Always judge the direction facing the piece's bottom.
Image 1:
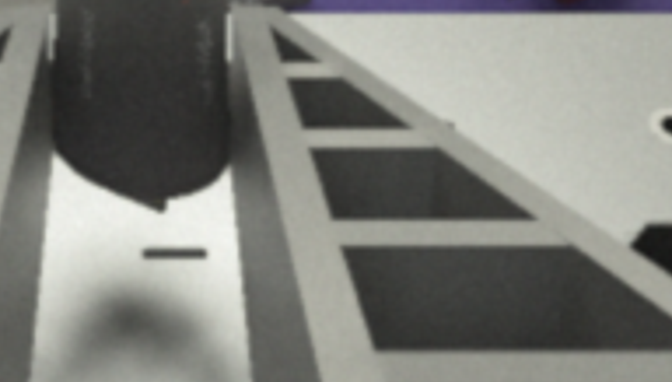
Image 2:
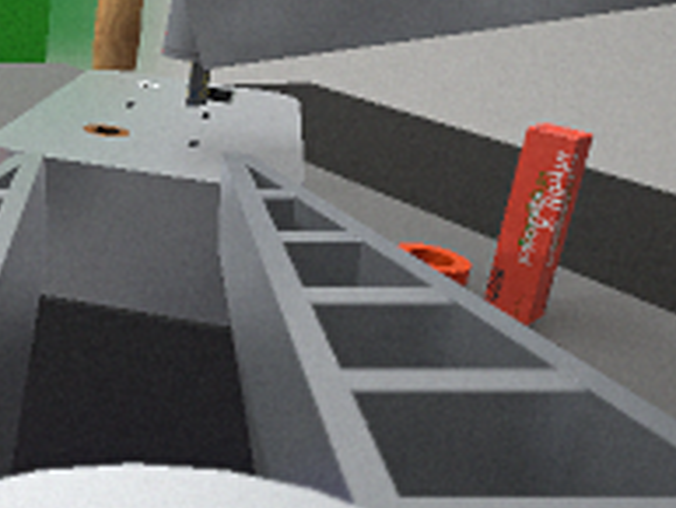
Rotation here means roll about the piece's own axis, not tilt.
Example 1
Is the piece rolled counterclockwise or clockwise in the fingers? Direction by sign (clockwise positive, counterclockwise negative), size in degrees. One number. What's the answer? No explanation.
-27.1

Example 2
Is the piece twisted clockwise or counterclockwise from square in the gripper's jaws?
counterclockwise
